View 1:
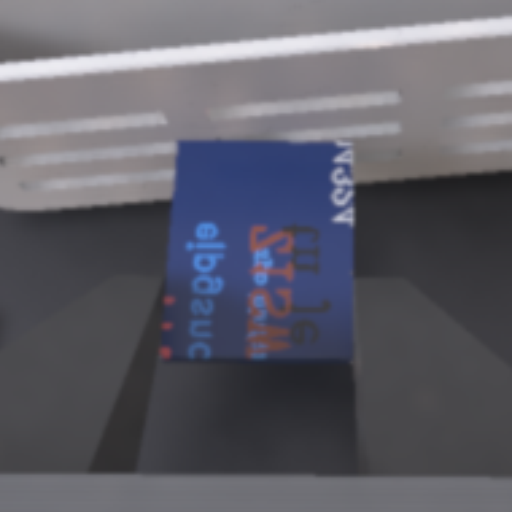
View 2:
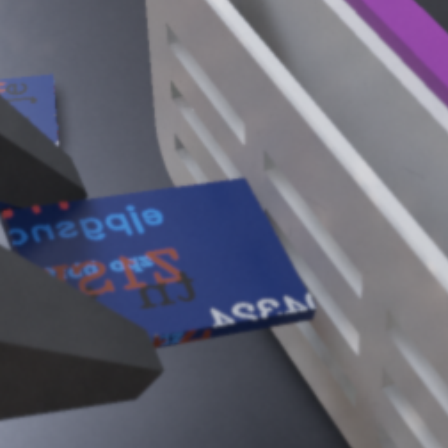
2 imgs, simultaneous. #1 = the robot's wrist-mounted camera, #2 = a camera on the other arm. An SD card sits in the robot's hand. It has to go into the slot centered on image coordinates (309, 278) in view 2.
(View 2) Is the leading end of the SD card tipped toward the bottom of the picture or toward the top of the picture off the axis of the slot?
down

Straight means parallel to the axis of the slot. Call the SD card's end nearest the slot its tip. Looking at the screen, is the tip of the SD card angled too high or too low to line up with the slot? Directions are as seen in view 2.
Too low

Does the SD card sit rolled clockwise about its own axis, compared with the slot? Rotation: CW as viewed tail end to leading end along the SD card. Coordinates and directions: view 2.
yes

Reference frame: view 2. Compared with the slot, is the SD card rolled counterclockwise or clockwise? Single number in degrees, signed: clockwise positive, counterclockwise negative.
4

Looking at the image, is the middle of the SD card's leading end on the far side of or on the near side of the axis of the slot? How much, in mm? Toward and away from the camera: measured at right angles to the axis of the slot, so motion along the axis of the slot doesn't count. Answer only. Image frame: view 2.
far side, 3.7 mm

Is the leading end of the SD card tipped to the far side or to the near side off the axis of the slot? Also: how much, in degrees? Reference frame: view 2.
far side, 3°
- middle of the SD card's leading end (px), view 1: (264, 143)
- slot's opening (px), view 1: (308, 135)
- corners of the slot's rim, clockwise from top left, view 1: (216, 137), (400, 121), (399, 132), (220, 148)
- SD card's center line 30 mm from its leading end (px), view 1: (257, 345)
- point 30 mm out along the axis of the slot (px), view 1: (323, 344)
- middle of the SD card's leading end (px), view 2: (279, 245)
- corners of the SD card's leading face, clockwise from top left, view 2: (246, 176), (317, 307), (314, 319), (243, 189)
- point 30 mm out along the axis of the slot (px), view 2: (77, 356)
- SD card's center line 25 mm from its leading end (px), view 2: (84, 276)
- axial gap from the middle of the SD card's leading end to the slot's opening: 1.1 mm
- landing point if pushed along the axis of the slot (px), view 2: (287, 242)
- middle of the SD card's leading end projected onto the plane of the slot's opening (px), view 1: (264, 136)

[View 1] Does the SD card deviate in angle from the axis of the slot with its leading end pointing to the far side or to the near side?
far side

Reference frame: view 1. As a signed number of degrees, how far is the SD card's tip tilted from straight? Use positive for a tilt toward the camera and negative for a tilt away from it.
-8°
